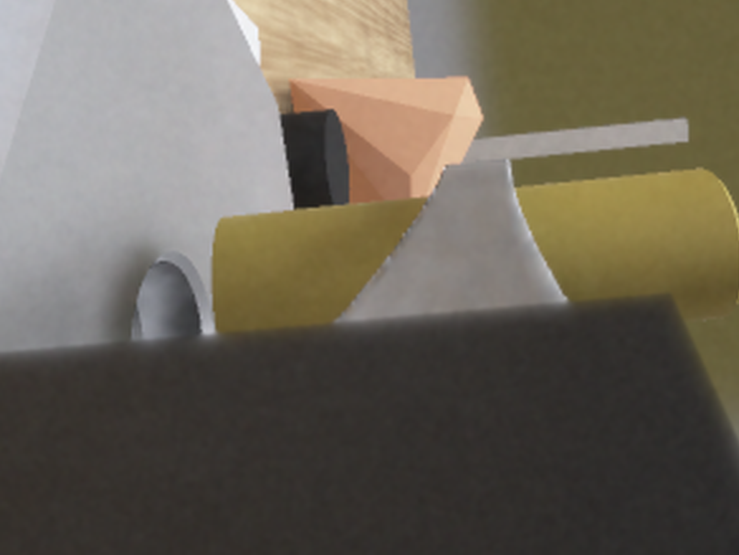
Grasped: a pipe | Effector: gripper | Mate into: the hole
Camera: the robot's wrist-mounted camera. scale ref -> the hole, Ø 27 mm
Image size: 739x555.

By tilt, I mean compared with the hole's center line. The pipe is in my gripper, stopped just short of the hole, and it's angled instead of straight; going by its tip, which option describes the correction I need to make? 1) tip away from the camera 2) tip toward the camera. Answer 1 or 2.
1

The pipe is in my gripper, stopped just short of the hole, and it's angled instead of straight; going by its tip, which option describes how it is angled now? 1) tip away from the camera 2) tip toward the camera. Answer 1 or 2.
2

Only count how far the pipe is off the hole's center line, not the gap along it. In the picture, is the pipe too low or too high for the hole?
It's too high in the picture.

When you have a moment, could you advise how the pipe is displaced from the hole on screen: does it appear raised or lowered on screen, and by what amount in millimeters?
Raised, 6.8 mm

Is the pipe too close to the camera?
Yes.

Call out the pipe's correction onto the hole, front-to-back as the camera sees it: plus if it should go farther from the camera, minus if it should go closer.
+10.4 mm
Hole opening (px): (177, 350)
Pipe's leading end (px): (229, 297)
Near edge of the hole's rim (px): (135, 357)
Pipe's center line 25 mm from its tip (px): (410, 276)
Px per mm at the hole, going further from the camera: 2.8
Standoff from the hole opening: 11.9 mm
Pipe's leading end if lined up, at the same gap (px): (255, 342)
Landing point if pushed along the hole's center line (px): (145, 305)
